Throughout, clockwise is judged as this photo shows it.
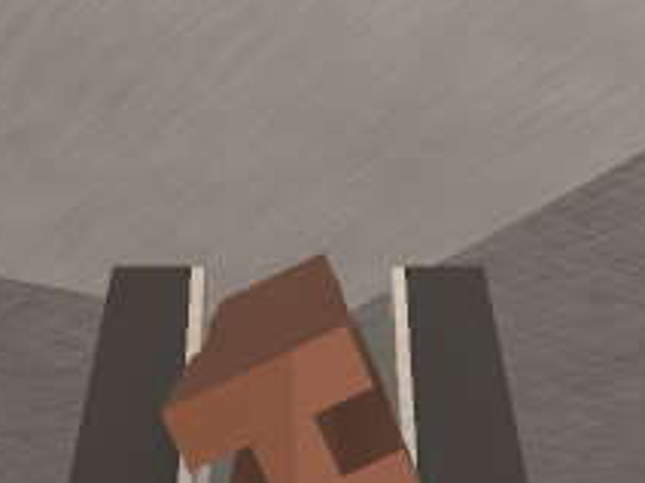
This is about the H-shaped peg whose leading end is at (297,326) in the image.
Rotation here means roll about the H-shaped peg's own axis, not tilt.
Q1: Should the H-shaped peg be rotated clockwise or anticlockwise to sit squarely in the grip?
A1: Clockwise

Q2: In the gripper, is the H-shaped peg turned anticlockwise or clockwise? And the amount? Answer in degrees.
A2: Anticlockwise, 25°
